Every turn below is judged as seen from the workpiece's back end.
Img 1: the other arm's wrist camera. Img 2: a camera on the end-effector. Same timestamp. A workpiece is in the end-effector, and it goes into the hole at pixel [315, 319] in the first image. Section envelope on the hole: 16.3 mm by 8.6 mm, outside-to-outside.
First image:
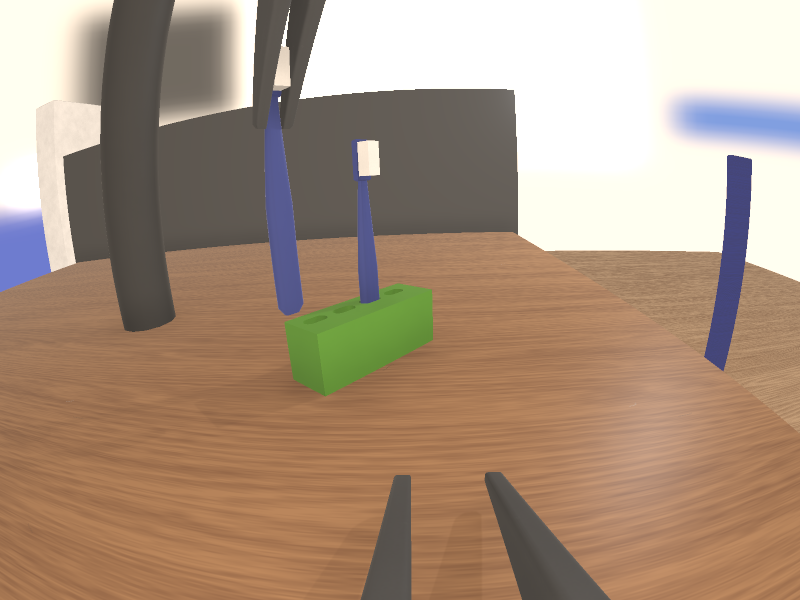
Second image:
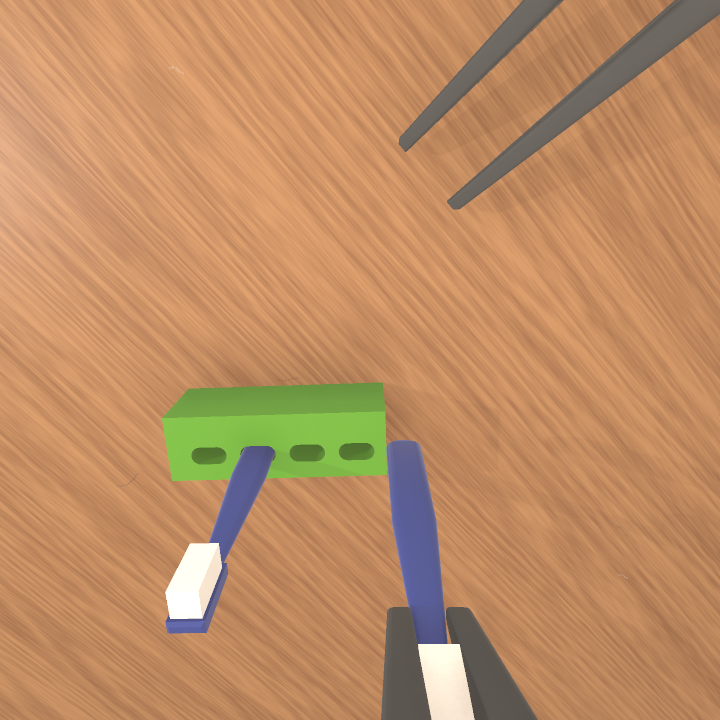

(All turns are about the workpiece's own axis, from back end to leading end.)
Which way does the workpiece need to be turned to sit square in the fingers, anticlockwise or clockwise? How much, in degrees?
0°
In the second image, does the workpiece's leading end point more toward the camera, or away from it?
Away
